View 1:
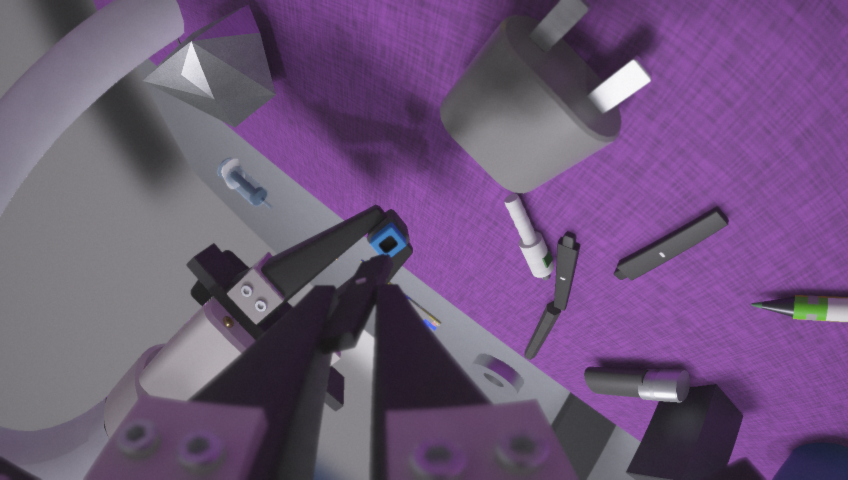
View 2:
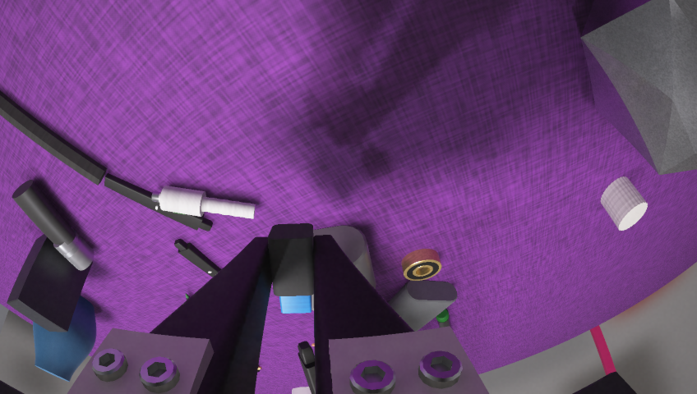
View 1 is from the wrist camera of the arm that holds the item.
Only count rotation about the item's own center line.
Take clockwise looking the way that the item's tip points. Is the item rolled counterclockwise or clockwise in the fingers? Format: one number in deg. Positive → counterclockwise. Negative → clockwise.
18
